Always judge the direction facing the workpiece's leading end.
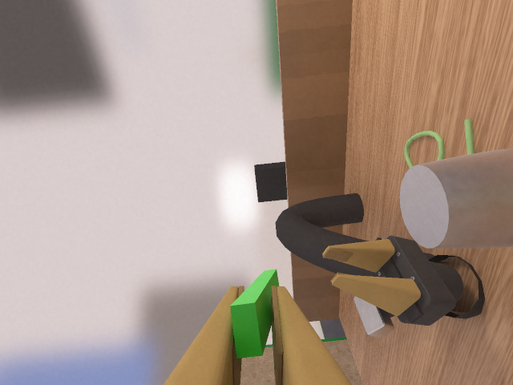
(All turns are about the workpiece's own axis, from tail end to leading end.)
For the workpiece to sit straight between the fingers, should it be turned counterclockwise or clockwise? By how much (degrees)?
9 deg counterclockwise

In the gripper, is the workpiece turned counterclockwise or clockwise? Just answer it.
clockwise
